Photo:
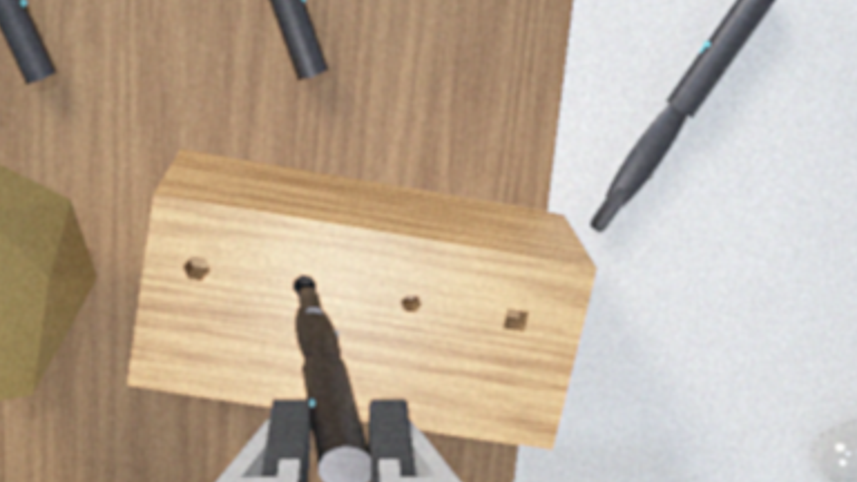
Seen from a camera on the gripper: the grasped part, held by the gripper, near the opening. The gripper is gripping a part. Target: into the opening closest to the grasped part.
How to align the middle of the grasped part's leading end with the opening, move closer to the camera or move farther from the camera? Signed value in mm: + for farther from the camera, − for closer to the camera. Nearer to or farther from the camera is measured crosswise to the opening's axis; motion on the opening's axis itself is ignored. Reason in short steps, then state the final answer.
Leading end at (308, 295), opening at (304, 286)
Gap along the axis ≈ 11.4 mm
Pushed straight in, it lands at (310, 271)
Its miss has a component of 15.7 px closer to the camera
Scale that way ≈ 5.48 px/mm
Offset = 15.7 / 5.48 = 2.9 mm
Answer: +2.9
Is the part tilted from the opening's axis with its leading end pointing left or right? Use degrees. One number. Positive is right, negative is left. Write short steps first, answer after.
Leading end at (308, 295)
50 mm back along its center line: (341, 445)
If it were straight, that would be at (294, 445)
The difference has a component of 46.7 px right
At about 8.31 px/mm, that's 46.7 / 8.31 = 5.6 mm
Its rear end leans asin(5.6 / 50) = 6° that way, so its leading end points left
Answer: -6
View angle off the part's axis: 22°
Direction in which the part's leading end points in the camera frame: [-0.14, -0.26, 0.95]
